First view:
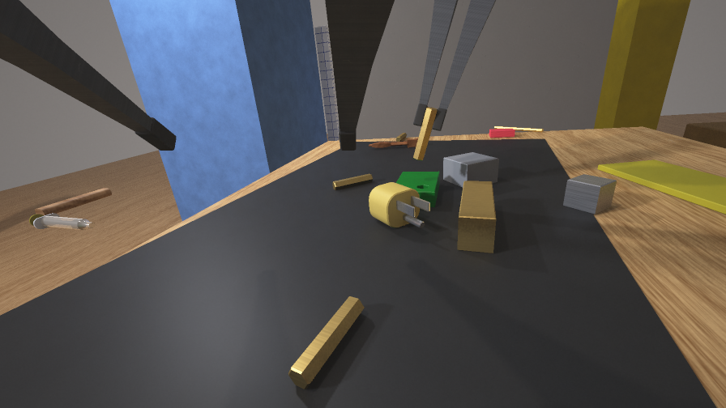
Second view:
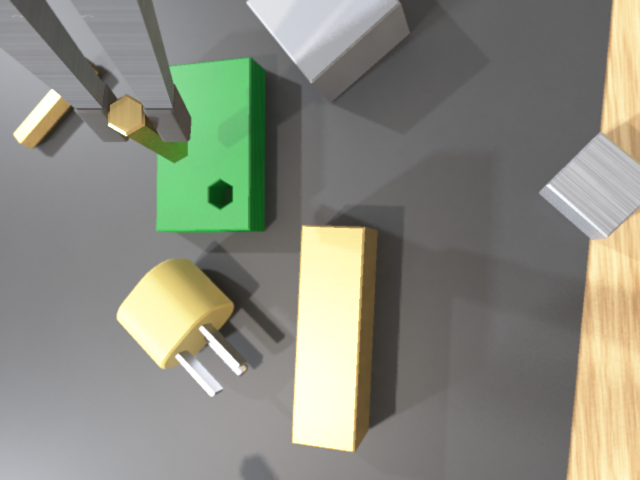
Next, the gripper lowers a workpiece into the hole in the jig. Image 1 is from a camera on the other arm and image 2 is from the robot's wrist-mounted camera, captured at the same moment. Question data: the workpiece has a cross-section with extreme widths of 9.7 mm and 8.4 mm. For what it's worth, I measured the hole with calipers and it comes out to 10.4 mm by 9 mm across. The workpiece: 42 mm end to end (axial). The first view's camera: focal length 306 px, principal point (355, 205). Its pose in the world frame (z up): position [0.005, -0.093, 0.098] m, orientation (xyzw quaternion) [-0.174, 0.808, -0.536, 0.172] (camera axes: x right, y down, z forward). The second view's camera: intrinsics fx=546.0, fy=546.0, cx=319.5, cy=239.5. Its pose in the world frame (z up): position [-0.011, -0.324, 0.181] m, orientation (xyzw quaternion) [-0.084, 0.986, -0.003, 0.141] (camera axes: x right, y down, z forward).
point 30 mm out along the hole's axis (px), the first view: (422, 151)
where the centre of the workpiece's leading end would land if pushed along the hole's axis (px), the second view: (207, 159)
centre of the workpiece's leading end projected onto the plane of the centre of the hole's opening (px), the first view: (418, 182)
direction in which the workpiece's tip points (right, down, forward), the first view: [-0.17, 0.87, 0.45]
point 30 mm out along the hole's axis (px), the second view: (172, 182)
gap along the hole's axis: 21 mm
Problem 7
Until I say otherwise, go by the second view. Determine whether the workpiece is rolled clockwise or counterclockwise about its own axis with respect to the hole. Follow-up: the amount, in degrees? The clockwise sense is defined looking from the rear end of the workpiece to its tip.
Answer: 0°
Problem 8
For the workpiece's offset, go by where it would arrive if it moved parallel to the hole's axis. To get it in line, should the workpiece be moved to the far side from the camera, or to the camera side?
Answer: To the camera side, 8 mm.
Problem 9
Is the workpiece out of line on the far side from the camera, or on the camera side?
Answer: On the far side from the camera, 8 mm.
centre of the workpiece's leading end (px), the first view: (418, 158)
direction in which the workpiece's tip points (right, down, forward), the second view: [0.00, 0.01, 1.00]
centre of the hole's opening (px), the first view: (422, 186)
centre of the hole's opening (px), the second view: (220, 194)
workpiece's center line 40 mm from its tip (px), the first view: (431, 111)
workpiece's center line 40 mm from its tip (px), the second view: (129, 116)
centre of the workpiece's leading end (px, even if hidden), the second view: (174, 148)
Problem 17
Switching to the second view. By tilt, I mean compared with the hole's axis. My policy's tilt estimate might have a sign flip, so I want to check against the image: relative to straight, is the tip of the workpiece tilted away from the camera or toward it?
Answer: The tip is tilted away from the camera.
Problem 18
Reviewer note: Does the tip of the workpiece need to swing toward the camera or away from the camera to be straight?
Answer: The tip needs to swing 16° toward the camera.
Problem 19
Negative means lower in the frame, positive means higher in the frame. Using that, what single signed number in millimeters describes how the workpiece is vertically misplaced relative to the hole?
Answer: +10 mm
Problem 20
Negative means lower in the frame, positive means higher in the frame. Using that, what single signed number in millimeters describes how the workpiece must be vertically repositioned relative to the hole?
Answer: -10 mm
